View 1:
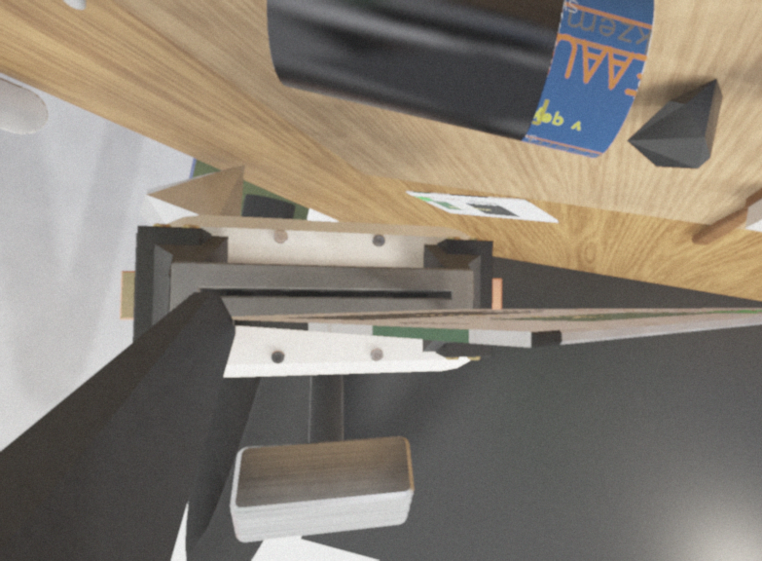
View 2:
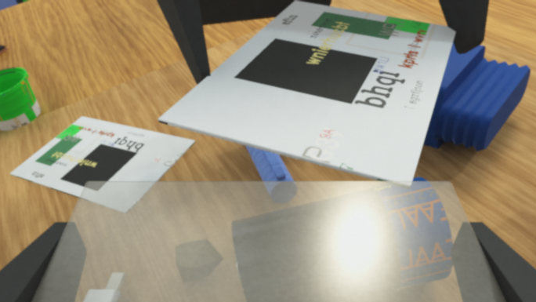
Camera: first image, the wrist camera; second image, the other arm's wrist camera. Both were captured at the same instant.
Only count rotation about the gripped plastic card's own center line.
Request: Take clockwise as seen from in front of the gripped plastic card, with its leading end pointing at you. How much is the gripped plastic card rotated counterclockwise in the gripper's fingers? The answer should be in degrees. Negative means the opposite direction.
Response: 0
